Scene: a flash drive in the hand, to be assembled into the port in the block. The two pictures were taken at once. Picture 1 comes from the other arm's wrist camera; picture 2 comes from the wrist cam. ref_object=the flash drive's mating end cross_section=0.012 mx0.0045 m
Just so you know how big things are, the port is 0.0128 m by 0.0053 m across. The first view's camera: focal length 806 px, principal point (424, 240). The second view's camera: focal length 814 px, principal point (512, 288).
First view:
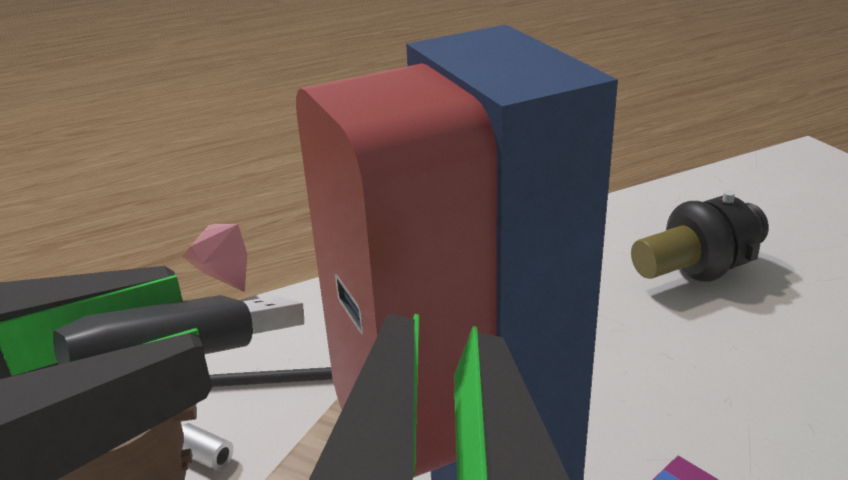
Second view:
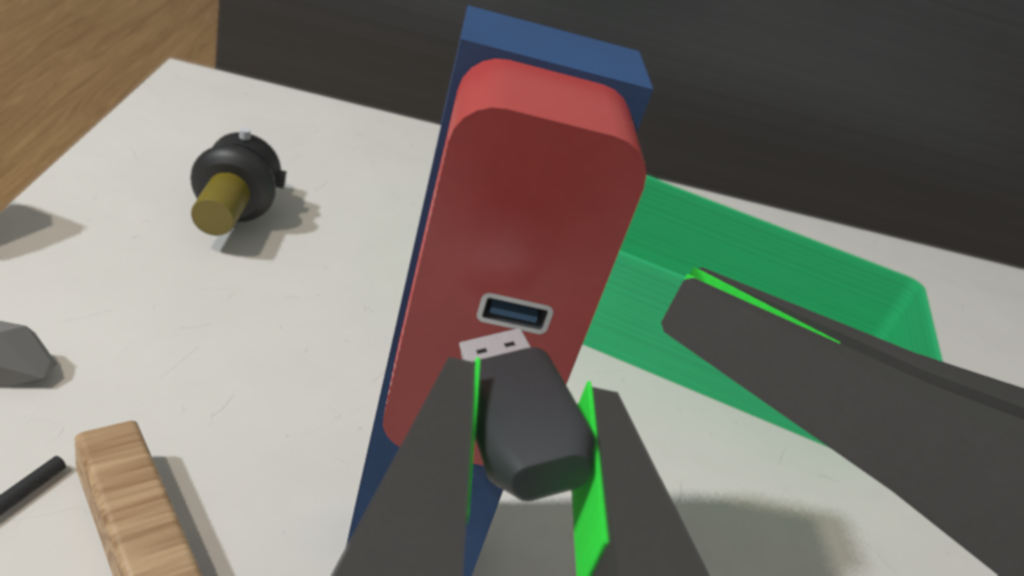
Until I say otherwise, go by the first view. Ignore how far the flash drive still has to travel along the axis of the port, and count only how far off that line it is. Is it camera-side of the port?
No.

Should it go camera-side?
Yes.

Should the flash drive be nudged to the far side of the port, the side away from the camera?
No

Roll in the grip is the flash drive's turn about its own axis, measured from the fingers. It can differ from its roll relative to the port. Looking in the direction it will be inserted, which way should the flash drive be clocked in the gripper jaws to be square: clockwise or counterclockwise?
Clockwise

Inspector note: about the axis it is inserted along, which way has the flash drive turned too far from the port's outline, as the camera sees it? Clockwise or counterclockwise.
counterclockwise

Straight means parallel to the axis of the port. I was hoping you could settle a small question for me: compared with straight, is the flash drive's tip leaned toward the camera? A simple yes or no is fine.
No

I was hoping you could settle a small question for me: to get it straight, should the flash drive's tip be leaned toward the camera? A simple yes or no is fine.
Yes

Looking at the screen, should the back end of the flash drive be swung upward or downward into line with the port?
downward

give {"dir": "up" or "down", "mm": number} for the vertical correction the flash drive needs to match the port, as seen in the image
{"dir": "down", "mm": 2}

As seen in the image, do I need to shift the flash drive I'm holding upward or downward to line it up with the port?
downward
